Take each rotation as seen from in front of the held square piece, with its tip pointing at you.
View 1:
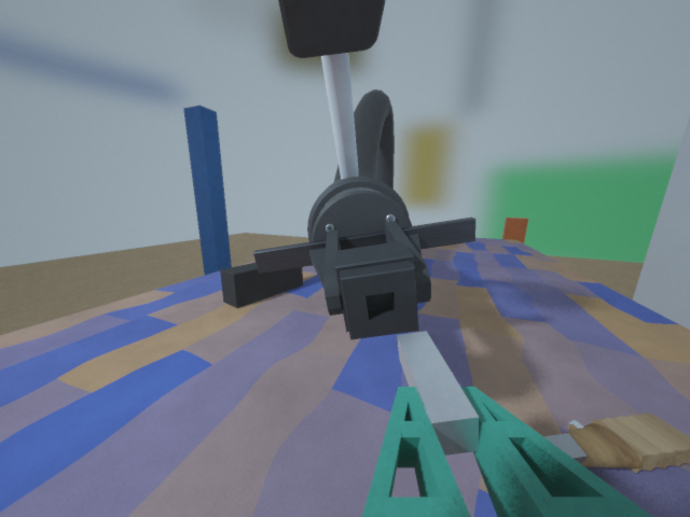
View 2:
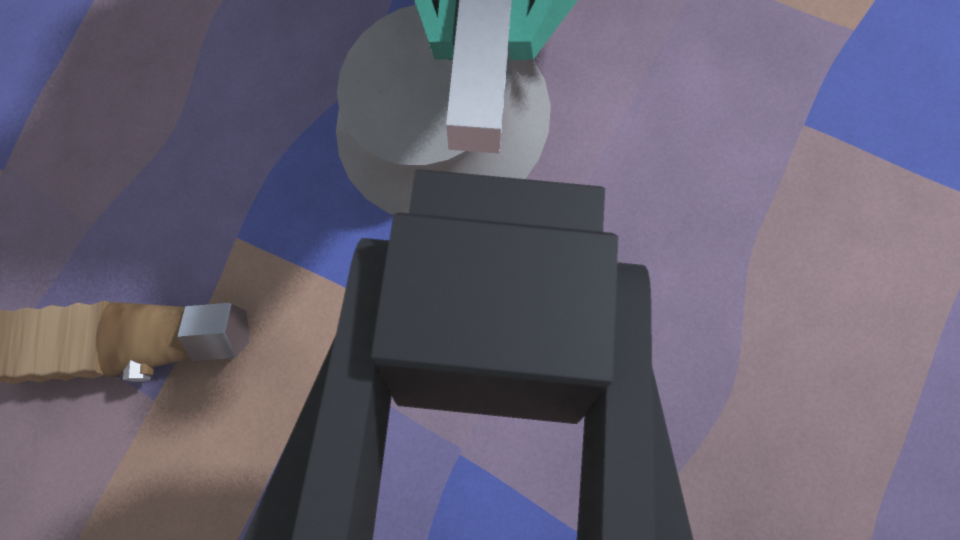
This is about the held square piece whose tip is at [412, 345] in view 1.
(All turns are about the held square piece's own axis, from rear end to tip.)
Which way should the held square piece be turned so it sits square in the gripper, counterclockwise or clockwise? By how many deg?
9° counterclockwise
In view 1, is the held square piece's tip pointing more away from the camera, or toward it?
Away
